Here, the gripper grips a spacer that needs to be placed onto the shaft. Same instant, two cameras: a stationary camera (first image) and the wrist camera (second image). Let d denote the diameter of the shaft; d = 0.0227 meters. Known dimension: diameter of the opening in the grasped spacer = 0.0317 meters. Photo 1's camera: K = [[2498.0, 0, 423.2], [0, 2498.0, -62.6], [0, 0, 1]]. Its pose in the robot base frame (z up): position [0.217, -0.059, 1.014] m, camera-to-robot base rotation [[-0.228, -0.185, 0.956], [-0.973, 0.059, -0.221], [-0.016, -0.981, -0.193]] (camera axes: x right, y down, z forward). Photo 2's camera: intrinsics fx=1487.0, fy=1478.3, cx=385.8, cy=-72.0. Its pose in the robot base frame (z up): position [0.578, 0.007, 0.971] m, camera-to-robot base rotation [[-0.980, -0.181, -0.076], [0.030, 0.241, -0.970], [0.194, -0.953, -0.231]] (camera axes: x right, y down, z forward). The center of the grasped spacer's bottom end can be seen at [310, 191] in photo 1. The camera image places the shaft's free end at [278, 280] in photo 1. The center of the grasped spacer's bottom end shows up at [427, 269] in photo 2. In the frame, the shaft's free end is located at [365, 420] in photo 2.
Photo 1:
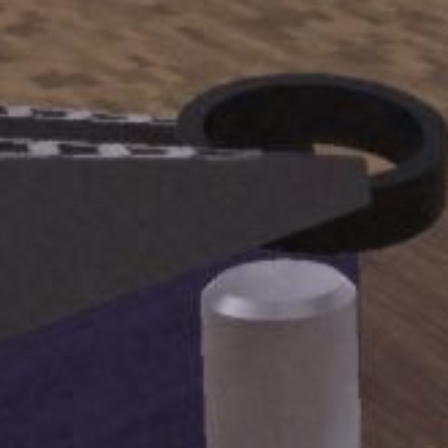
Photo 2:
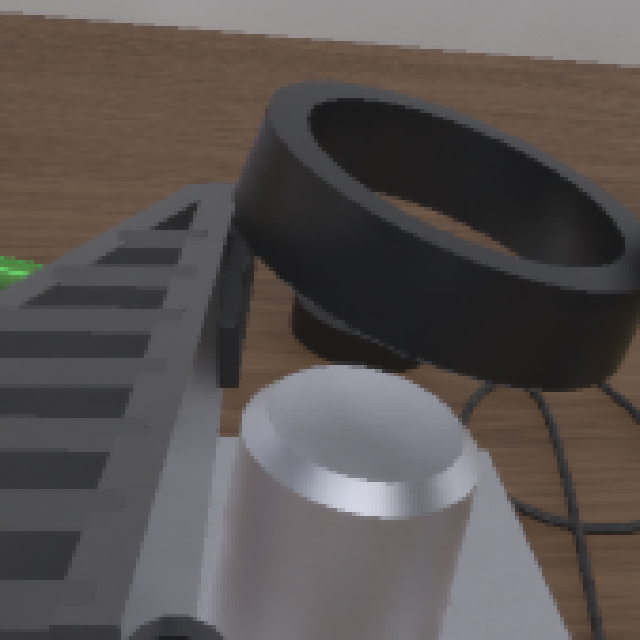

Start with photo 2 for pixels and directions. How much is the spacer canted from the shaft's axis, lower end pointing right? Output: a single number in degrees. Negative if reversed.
-10
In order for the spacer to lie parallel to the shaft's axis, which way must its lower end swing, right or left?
Right
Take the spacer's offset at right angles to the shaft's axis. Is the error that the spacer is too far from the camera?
Yes
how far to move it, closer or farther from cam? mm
closer, 4.9 mm
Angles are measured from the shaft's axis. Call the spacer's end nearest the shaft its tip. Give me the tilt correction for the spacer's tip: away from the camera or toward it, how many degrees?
Away from the camera, 4°
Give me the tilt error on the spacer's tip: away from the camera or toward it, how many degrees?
Toward the camera, 4°
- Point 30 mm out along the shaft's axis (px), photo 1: [272, 80]
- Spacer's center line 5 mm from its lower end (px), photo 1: [312, 160]
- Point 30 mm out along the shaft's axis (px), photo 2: [430, 124]
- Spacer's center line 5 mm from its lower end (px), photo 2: [446, 222]
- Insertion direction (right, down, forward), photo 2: [-0.19, 0.95, 0.23]
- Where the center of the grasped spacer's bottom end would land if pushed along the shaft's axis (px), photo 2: [397, 399]
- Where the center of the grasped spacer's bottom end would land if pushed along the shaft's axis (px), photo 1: [313, 284]
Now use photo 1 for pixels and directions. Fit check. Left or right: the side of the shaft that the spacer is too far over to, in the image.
Right
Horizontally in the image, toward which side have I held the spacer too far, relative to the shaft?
The right.
